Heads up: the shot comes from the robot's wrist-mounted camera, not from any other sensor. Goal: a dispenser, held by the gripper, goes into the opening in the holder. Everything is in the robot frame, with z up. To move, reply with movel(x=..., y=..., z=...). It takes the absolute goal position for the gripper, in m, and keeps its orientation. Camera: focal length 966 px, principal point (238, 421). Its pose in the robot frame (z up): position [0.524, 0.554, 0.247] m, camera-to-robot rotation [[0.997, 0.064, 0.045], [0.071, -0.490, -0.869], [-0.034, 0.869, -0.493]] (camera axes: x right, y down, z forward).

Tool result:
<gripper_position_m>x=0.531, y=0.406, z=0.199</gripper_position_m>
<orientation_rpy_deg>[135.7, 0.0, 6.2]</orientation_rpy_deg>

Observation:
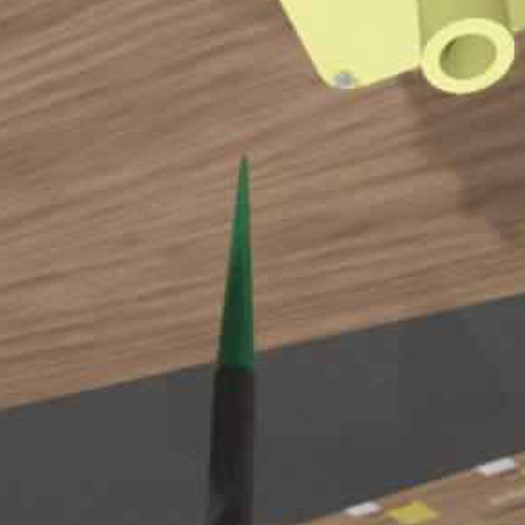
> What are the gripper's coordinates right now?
x=0.531, y=0.406, z=0.199

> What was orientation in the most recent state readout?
[135.7, 0.0, 6.2]

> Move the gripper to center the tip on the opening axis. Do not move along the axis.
movel(x=0.573, y=0.425, z=0.199)
